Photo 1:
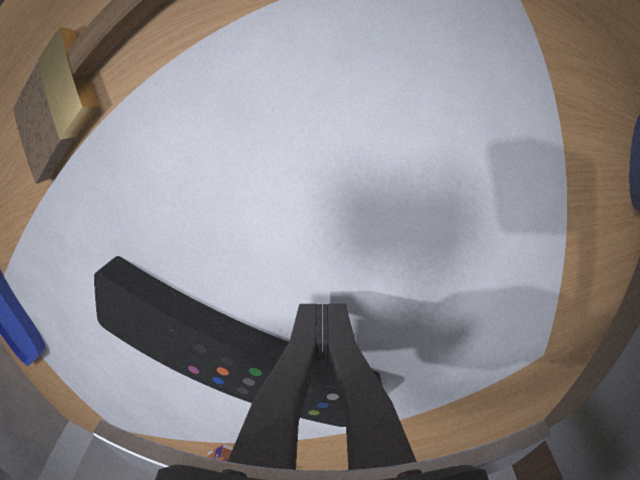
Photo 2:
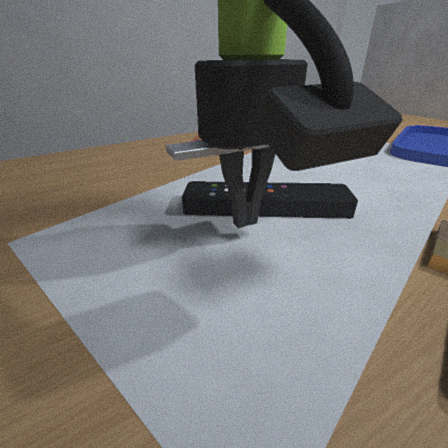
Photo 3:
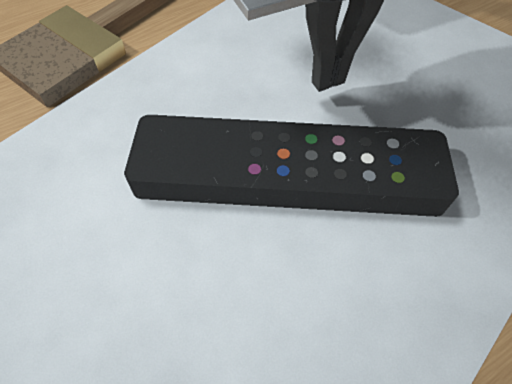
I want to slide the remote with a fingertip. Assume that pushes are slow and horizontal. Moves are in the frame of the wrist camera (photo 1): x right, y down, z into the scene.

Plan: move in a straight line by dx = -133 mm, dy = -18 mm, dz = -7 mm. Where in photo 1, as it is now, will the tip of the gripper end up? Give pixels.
[87, 264]

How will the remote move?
It slides along with almost no turn.
